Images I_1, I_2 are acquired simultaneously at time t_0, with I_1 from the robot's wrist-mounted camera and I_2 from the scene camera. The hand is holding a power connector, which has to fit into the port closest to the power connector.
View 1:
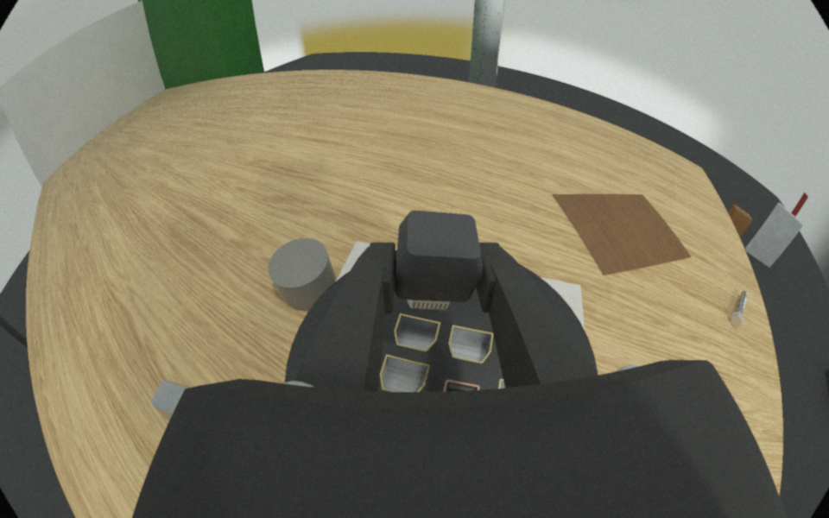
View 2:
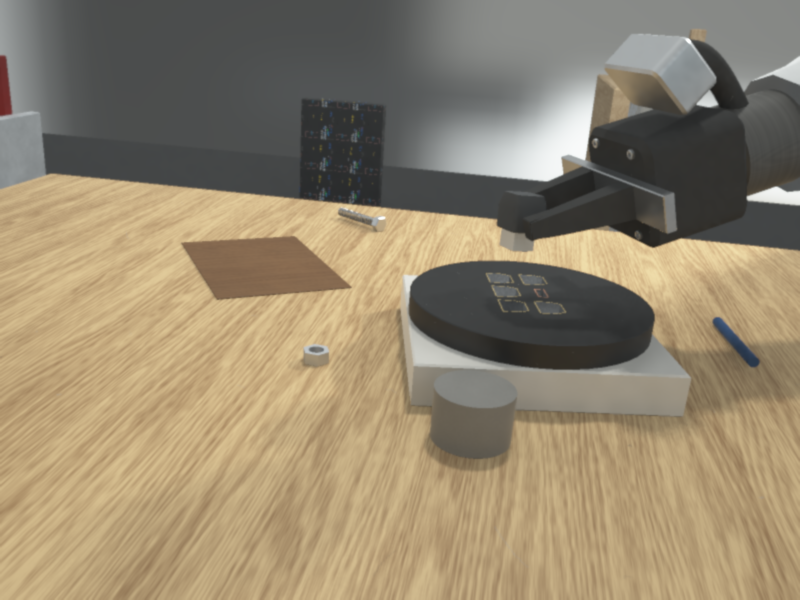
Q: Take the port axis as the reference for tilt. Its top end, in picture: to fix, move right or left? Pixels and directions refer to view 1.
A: left
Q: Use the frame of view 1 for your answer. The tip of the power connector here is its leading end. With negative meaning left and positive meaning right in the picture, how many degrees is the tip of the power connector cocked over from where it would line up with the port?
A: -6°
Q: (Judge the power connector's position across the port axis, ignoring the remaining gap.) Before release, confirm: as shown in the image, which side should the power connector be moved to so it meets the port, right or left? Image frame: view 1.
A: Left
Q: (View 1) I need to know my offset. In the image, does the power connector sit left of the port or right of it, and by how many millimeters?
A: Right of it, 3.9 mm
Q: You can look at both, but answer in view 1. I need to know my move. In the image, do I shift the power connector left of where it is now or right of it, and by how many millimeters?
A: Left of it, 3.9 mm
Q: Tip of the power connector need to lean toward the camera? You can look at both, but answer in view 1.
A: Yes
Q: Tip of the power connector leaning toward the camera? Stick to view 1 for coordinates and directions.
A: No
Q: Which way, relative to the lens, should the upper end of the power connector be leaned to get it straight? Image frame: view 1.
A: Away from the lens
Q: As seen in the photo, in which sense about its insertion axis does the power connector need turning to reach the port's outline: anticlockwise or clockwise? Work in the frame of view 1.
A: clockwise
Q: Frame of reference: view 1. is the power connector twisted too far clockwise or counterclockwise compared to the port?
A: counterclockwise
